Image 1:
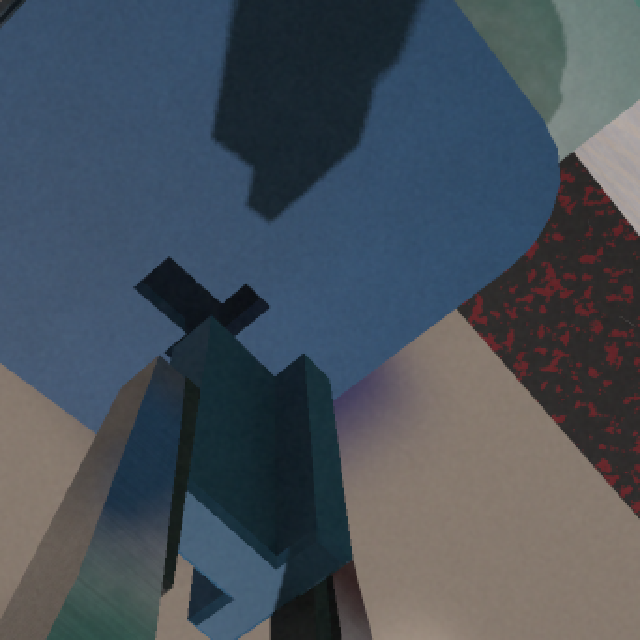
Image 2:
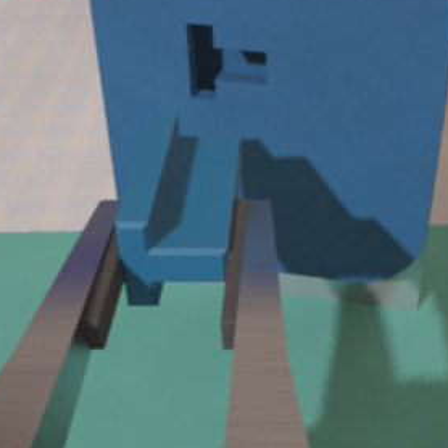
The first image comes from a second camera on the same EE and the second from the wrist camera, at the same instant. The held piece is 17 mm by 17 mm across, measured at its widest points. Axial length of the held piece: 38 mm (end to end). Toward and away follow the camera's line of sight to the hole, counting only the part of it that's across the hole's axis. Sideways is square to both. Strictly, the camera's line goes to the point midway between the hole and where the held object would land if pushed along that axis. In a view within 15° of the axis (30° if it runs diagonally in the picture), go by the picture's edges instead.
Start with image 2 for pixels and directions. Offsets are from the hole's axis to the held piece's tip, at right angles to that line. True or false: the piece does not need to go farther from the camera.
True
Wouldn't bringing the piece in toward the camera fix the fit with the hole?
Yes
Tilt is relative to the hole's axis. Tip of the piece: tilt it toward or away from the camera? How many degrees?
Toward, 6°
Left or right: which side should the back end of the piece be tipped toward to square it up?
Left
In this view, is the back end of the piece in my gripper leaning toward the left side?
No
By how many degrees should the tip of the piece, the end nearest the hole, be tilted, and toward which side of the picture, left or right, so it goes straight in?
9° to the right
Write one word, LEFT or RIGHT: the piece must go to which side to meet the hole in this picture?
LEFT
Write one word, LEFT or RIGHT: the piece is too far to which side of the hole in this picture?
RIGHT
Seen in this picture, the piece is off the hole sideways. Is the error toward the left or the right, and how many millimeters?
Toward the right, 3.9 mm
